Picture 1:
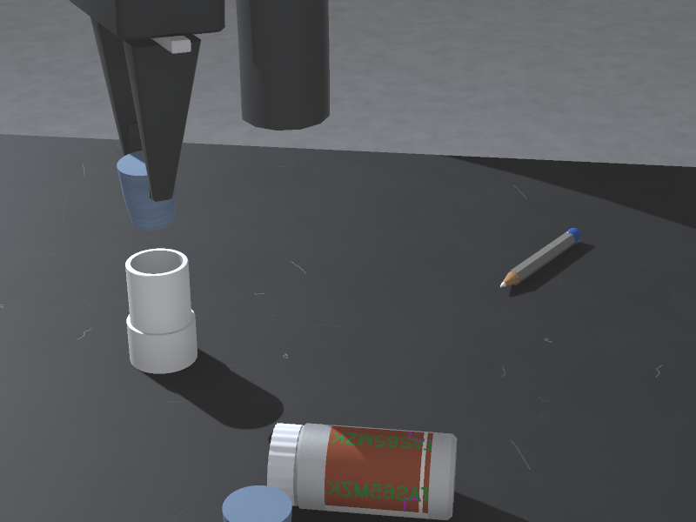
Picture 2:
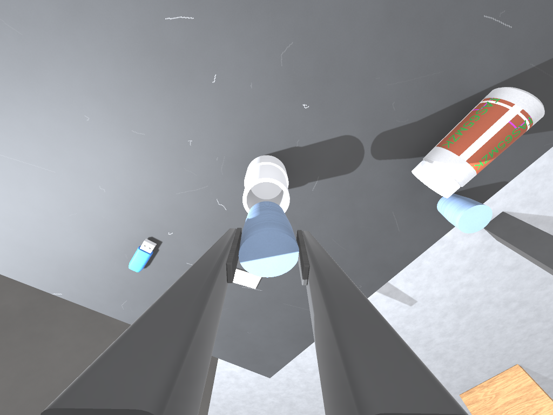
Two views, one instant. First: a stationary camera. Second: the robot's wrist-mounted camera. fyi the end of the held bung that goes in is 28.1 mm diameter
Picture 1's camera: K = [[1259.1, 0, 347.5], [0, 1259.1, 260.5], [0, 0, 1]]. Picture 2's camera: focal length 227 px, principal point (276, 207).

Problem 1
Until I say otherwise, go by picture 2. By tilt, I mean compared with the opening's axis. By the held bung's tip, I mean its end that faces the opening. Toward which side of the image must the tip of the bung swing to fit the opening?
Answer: Right
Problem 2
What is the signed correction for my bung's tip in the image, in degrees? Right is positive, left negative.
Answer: 3°
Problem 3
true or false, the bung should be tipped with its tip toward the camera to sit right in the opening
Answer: false
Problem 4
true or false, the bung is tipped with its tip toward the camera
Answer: true
